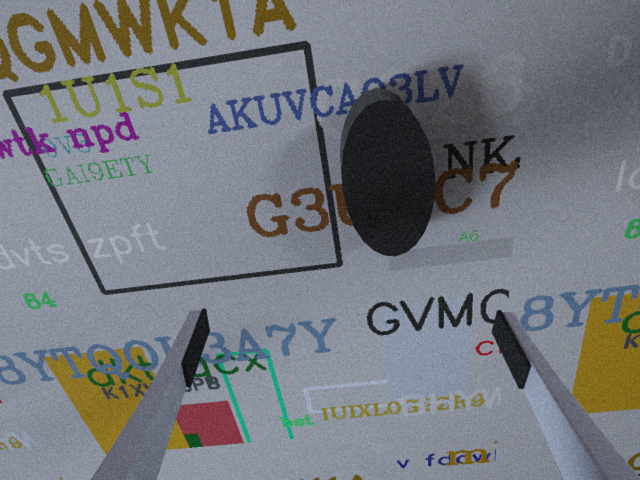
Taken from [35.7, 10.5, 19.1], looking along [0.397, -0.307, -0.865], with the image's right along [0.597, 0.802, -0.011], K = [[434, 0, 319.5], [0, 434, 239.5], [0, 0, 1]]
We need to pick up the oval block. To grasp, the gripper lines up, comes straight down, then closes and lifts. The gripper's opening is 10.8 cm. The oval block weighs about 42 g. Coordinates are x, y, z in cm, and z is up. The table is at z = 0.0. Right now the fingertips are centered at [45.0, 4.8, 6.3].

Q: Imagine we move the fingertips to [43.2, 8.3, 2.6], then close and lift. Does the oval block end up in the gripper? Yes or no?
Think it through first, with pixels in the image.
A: Open fingertips: [260, 193] and [522, 193]
Their height above the table: 2.6 cm
Way in: clear.
Between the pads: nothing. They close 0.3 cm short of it.
Answer: No
